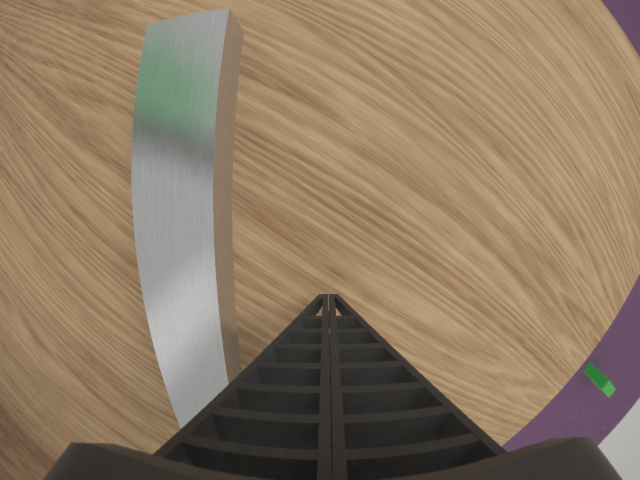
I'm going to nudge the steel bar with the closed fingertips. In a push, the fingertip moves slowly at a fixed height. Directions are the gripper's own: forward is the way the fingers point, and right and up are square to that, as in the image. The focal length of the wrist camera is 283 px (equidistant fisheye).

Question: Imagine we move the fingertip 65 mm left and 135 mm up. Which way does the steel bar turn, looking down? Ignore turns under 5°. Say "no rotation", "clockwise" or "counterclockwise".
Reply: counterclockwise

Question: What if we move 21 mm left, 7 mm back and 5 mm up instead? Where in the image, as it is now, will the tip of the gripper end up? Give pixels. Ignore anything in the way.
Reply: (277, 295)
